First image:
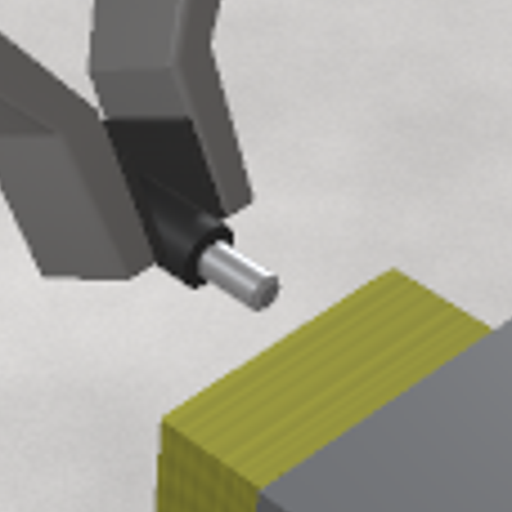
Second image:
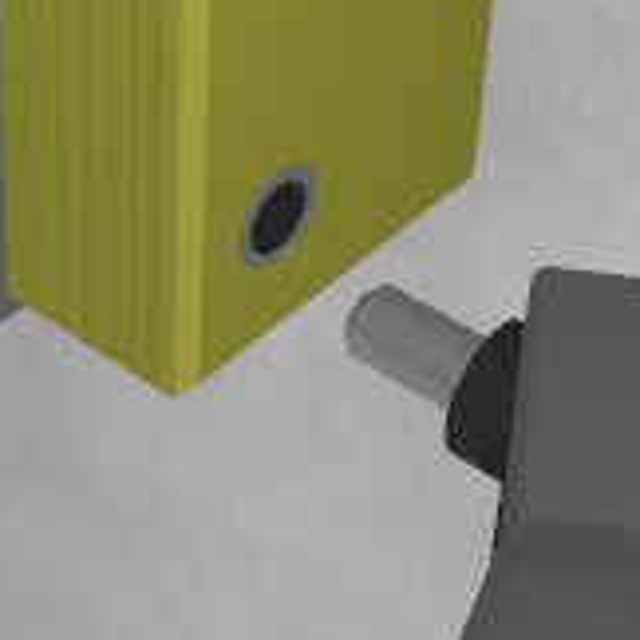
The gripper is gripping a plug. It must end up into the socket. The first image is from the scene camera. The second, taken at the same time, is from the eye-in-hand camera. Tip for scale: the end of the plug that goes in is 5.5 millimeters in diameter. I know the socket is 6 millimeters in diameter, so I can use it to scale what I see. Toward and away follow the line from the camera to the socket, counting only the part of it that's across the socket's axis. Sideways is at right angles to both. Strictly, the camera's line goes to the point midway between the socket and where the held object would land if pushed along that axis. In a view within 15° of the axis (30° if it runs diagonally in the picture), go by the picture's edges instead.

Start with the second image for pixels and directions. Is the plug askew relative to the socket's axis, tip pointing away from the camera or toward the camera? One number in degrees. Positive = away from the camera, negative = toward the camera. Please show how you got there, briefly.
Tip at x=363, y=315
10 mm back along its center line: x=475, y=379
If it were straight, that would be at x=475, y=379
The difference has a component of 0.0 px away from the camera
At about 5.59 px/mm, that's 0.0 / 5.59 = 0.0 mm
Its back end leans asin(0.0 / 10) = 0° that way
=> 0
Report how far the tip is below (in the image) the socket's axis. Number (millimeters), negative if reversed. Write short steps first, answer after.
Tip at x=363, y=315, socket at x=278, y=216
Gap along the axis ≈ 10.5 mm
Pushed straight in, it lands at x=253, y=253
Its miss has a component of 44.5 px down in the image
Scale that way ≈ 14.18 px/mm
Offset = 44.5 / 14.18 = 3.1 mm
=> 3.1
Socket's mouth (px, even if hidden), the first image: x=318, y=356
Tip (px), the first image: x=269, y=296
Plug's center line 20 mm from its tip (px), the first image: x=160, y=225
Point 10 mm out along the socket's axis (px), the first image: x=261, y=318
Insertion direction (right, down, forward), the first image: [0.66, 0.51, -0.55]
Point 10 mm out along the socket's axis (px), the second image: x=382, y=273
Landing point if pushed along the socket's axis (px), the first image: x=329, y=334
